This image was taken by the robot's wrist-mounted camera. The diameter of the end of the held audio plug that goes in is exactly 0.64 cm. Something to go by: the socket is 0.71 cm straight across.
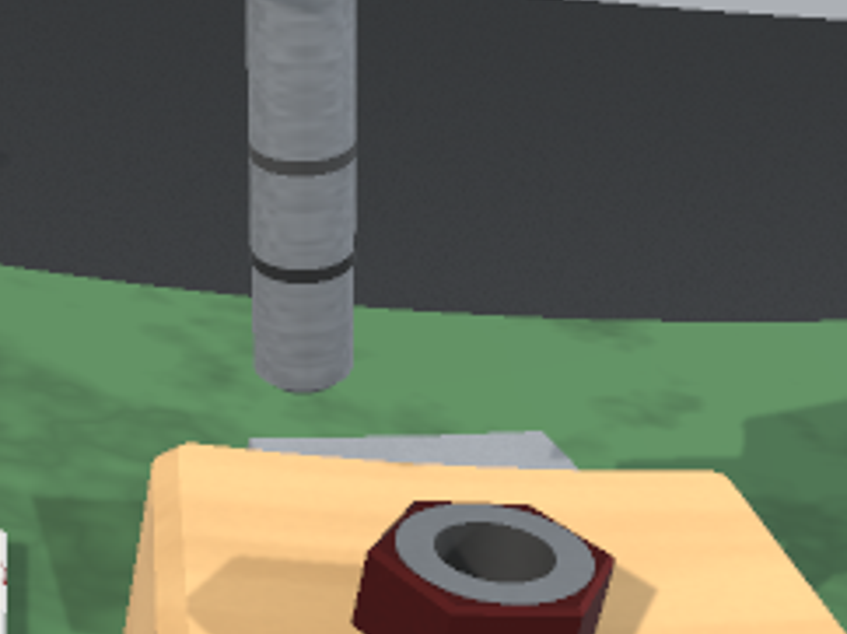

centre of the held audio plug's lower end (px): [303, 375]
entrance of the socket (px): [495, 552]
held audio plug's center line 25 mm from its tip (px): [300, 25]
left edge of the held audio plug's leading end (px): [269, 372]
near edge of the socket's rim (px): [492, 582]
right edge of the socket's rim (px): [556, 560]
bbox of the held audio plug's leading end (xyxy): [268, 357, 338, 394]
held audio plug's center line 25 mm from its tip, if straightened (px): [369, 12]
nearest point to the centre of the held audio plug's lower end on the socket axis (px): [507, 503]
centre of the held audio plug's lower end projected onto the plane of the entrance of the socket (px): [295, 419]

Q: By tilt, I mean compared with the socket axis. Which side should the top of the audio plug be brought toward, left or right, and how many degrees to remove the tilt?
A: Right, 8.1°

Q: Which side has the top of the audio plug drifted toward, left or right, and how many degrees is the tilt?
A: Left, 8.1°

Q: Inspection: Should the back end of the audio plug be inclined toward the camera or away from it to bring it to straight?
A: The back end should be inclined 10.0° away from the camera.

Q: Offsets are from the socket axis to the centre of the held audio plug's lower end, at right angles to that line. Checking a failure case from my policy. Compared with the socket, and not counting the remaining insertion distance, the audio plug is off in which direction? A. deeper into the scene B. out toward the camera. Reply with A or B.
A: A

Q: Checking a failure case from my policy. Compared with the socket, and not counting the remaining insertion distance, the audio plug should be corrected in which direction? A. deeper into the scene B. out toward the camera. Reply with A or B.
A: B

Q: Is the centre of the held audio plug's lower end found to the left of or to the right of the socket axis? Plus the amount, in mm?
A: left, 13.5 mm
